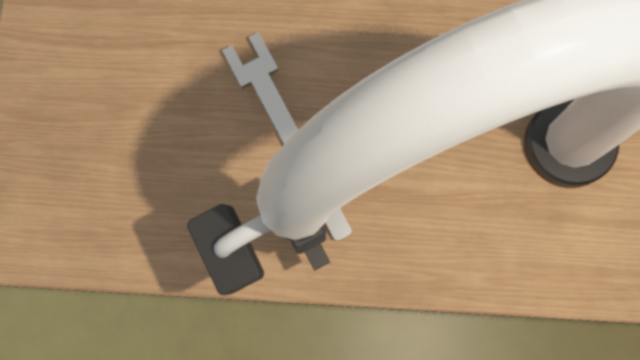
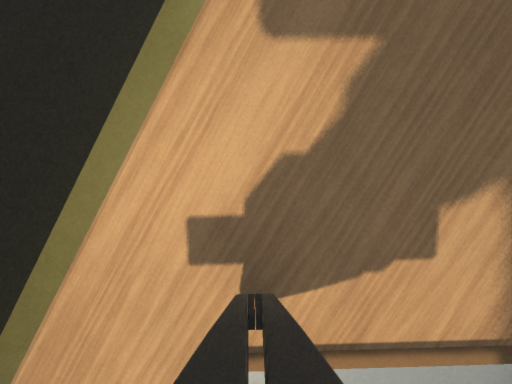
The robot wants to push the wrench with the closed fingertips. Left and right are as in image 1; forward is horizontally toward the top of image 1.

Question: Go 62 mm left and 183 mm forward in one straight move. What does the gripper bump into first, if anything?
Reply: The wrench
